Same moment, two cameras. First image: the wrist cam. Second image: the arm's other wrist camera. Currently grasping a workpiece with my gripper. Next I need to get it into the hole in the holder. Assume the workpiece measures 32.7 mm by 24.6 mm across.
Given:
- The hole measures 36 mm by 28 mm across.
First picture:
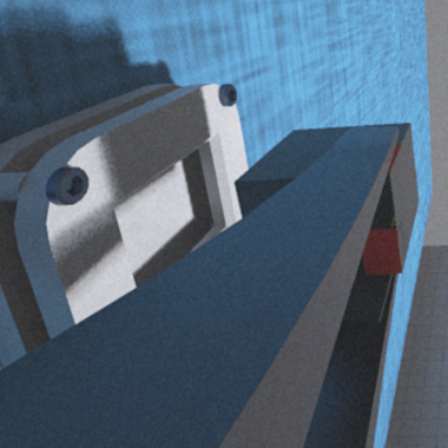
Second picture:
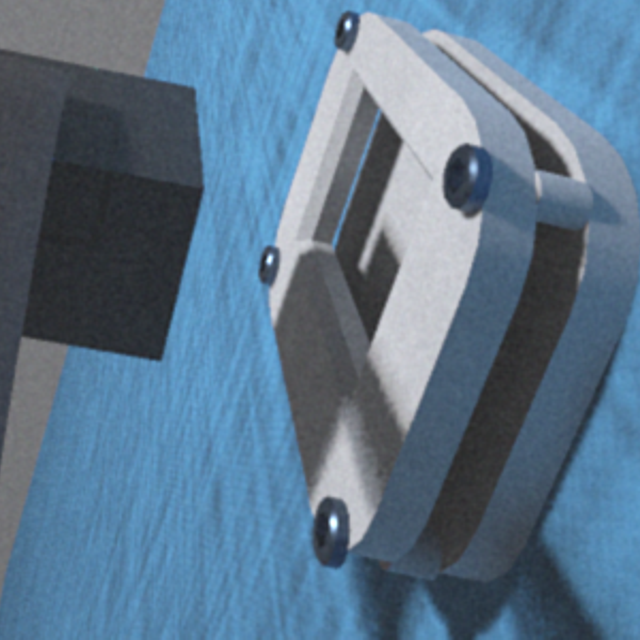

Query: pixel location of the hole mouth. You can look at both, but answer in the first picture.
(187, 218)

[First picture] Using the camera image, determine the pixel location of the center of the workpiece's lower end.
(276, 197)

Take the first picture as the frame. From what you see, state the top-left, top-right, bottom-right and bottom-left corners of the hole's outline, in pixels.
(122, 207), (216, 140), (232, 225), (152, 316)

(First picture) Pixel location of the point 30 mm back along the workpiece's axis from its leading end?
(394, 190)

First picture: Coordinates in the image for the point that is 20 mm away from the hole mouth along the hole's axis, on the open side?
(265, 217)

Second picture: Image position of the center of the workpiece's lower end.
(180, 209)

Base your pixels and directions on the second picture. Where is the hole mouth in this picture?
(350, 216)

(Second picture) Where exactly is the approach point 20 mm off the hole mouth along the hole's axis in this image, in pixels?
(213, 182)

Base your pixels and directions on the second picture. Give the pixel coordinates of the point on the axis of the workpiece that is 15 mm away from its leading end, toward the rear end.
(75, 189)

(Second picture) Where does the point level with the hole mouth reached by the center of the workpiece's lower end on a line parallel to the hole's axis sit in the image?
(337, 247)

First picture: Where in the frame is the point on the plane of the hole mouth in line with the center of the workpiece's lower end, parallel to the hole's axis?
(185, 198)

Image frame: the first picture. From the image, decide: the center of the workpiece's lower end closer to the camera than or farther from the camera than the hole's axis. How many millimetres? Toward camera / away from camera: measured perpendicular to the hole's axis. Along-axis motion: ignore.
closer, 2.3 mm

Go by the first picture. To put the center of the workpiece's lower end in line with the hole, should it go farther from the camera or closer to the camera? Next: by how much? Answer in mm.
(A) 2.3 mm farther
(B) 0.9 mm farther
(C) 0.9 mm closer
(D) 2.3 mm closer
A

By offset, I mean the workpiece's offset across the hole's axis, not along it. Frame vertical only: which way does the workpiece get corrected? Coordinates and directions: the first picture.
Toward the bottom

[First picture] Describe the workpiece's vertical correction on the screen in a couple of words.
Move it down

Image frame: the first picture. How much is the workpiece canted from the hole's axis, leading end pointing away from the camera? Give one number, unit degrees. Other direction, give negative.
2

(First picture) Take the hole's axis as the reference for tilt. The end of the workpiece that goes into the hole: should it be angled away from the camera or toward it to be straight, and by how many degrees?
Toward the camera, 2°

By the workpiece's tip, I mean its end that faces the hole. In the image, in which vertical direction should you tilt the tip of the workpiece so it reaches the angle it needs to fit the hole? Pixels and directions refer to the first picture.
Up

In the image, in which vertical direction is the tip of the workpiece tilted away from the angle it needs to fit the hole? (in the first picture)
Down

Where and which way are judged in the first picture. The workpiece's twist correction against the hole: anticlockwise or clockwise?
The twist correction is anticlockwise.

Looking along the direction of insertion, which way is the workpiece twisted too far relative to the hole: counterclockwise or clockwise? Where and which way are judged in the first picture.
clockwise
